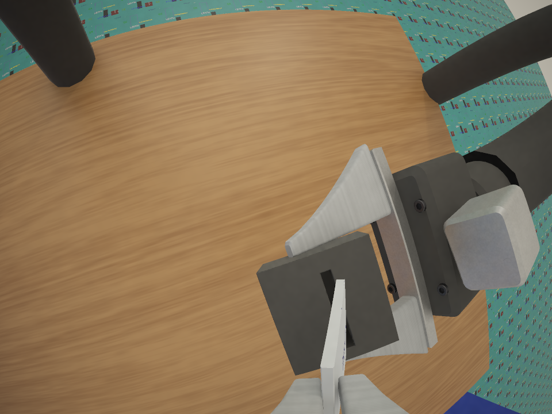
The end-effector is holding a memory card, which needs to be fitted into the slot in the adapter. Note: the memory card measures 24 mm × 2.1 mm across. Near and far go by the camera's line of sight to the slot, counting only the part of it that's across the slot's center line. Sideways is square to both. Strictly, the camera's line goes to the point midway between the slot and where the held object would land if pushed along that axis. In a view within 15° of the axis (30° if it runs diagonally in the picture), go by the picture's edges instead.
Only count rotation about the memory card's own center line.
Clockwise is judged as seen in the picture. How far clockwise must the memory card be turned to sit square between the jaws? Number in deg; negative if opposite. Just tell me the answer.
+2
